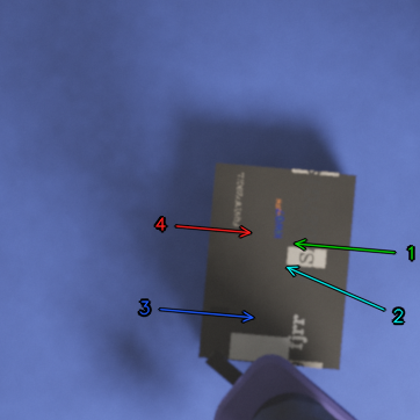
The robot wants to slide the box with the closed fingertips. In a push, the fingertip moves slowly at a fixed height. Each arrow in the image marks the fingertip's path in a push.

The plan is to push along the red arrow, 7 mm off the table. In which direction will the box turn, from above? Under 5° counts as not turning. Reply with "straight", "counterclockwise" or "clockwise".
clockwise
